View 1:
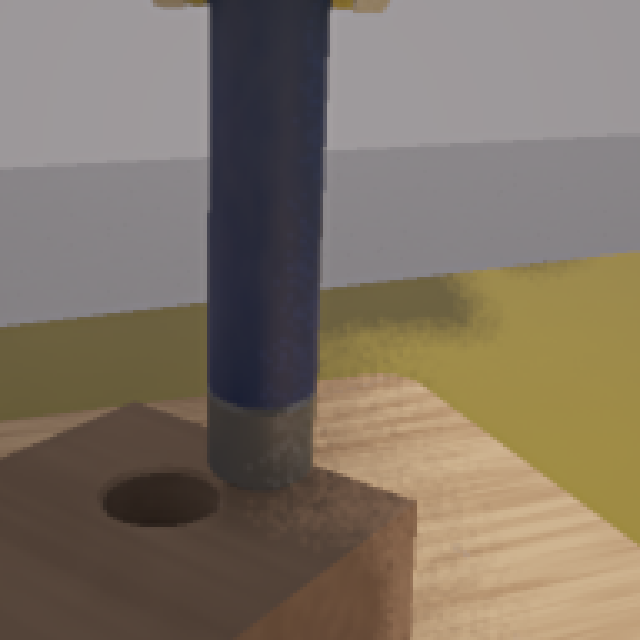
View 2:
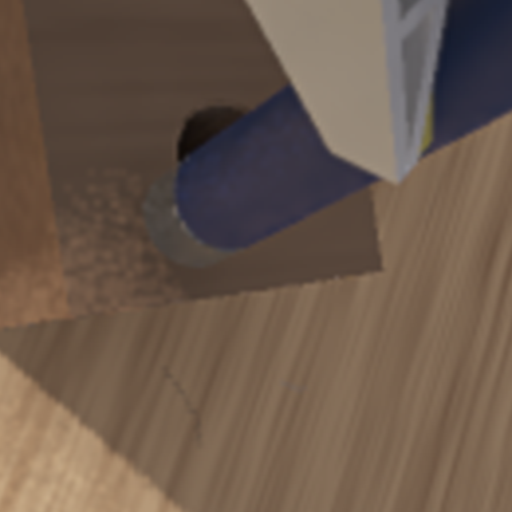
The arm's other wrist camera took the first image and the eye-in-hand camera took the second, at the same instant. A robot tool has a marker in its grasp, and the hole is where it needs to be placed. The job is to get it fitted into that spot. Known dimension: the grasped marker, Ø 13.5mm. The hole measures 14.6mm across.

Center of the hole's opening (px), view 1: (162, 494)
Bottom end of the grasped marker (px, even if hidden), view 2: (191, 218)
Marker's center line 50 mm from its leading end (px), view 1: (268, 77)
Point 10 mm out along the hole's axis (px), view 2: (264, 144)

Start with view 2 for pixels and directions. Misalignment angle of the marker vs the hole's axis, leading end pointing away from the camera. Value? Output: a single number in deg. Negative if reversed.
+3.4

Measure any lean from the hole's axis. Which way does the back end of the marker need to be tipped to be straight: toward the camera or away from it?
The back end needs to be tipped away from the camera.
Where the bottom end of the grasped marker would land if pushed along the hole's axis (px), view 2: (178, 222)
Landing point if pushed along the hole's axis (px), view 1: (259, 491)
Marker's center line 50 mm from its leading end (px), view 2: (376, 105)
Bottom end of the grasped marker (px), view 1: (260, 464)
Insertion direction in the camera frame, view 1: [-0.03, 0.99, 0.16]

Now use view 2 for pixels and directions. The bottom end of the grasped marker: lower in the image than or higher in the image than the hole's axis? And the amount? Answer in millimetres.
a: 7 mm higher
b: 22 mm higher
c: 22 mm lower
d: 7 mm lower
d

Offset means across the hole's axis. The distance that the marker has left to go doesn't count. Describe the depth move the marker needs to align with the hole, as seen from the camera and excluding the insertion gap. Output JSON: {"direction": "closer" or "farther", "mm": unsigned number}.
{"direction": "farther", "mm": 10}

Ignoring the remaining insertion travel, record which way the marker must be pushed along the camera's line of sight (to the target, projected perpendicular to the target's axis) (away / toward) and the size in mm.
Away, 10 mm

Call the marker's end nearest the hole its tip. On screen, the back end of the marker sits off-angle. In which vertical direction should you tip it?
Down

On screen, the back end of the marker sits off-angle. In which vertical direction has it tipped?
Up
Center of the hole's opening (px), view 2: (227, 156)
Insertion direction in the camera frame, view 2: [-0.63, 0.09, 0.77]
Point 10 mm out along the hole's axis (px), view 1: (162, 418)
